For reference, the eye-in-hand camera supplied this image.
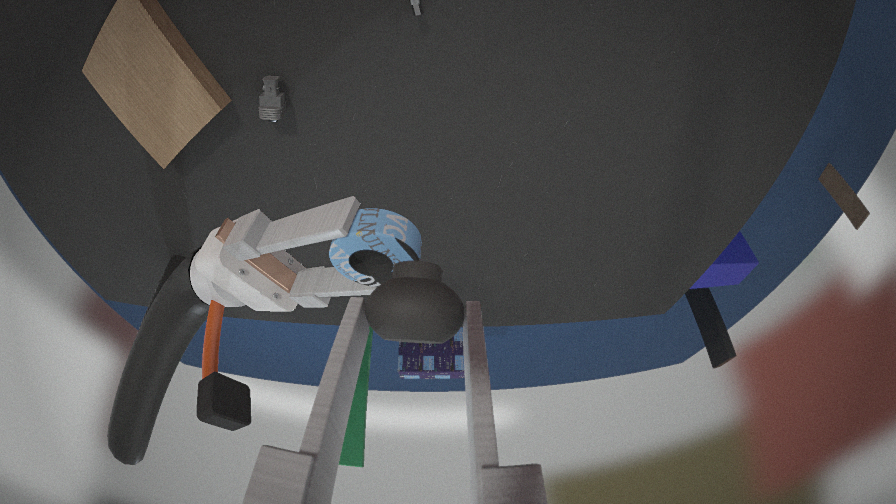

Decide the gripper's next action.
Swing the gripped fitting's back end 2° to the left and 19° toward the viewer, pivoting on its leading end. Shift the gripped fitting 23.1 mm to the left and 14.1 mm away from the viewer. Then guide it straight in.
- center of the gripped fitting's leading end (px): (417, 267)
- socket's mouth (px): (370, 263)
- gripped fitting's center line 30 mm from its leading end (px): (413, 331)
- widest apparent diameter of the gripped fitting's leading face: 47 px
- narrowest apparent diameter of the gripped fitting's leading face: 13 px
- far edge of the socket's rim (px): (370, 276)
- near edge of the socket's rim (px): (371, 249)
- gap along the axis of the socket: 8.2 mm
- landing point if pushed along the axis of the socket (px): (419, 253)
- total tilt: 19°
